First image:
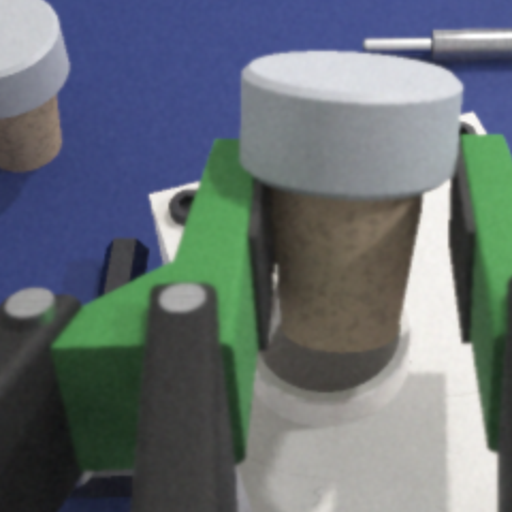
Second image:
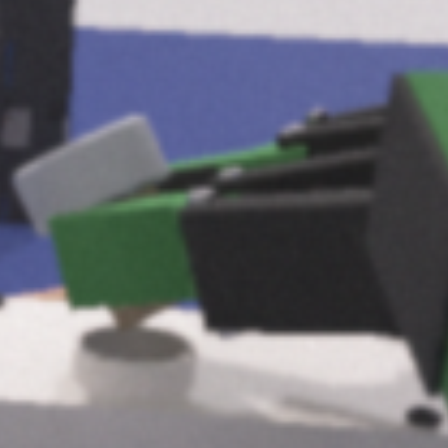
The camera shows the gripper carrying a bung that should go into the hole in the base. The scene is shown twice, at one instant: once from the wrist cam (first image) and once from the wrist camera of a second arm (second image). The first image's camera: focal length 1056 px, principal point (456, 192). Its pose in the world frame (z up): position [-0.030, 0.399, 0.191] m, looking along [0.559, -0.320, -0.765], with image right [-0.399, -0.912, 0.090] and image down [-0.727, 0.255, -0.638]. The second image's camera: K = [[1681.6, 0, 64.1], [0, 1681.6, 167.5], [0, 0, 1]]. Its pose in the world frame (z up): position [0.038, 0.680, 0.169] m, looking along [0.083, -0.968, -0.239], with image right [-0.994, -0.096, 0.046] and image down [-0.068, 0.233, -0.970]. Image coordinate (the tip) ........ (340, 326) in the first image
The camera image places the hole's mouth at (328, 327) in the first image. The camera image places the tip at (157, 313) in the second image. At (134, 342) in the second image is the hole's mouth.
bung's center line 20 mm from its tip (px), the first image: (347, 188)
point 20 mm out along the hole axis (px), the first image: (327, 245)
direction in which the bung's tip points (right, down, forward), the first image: [-0.08, 0.95, 0.30]
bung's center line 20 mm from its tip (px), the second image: (112, 219)
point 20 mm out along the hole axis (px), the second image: (140, 243)
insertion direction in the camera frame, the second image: [-0.05, 0.97, 0.24]
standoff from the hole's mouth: 6.2 mm
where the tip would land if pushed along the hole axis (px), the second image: (156, 343)
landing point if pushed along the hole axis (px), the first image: (340, 350)
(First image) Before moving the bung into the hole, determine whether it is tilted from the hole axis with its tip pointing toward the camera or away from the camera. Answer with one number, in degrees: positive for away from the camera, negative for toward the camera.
-33
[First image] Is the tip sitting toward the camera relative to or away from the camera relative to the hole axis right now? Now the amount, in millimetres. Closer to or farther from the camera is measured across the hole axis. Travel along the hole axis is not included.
toward, 3.8 mm
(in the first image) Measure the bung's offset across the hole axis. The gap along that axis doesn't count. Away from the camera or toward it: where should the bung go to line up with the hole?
Away from it
